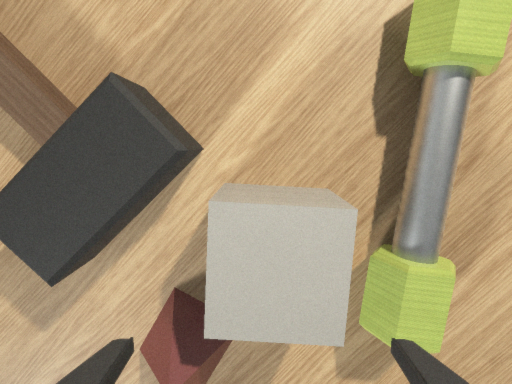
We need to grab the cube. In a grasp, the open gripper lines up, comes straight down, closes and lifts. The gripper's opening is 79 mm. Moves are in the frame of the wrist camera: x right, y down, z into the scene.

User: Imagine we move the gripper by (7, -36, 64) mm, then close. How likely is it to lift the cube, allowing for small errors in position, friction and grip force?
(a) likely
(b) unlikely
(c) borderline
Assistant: a
